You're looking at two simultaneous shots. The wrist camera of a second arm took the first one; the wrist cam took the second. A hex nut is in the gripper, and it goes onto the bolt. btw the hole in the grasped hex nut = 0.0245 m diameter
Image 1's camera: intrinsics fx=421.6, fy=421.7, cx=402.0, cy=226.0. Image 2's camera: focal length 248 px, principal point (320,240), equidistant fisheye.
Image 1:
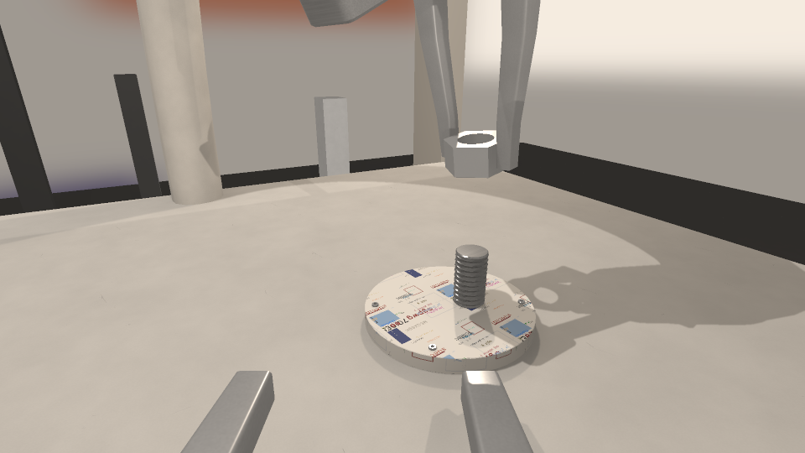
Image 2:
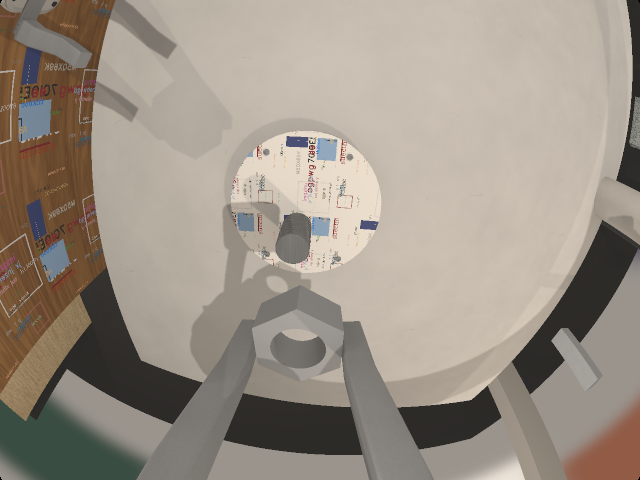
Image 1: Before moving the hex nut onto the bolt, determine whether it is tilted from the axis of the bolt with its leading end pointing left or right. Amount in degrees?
Right, 6°
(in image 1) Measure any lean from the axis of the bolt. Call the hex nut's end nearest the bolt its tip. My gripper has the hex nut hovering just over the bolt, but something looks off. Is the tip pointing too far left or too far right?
Too far right.
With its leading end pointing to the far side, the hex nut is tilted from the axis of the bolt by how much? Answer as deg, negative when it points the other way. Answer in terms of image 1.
7
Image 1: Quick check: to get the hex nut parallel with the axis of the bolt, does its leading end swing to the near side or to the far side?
Near side
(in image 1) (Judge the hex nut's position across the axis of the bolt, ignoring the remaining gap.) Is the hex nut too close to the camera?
No.
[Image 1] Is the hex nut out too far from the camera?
Yes
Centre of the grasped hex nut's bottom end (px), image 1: (476,167)
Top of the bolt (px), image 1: (472,250)
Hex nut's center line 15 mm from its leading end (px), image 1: (475,146)
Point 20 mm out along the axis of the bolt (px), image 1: (473,224)
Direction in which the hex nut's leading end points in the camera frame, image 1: [0.11, 0.88, 0.45]
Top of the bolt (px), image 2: (292,250)
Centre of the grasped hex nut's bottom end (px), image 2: (300,322)
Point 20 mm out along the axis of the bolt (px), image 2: (288,266)
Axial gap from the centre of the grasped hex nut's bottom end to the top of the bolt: 56.3 mm
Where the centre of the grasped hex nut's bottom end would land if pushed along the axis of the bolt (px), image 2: (306,263)
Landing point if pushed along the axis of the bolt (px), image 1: (471,242)
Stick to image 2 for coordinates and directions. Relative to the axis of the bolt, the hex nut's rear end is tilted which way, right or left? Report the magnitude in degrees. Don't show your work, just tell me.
Left, 1°
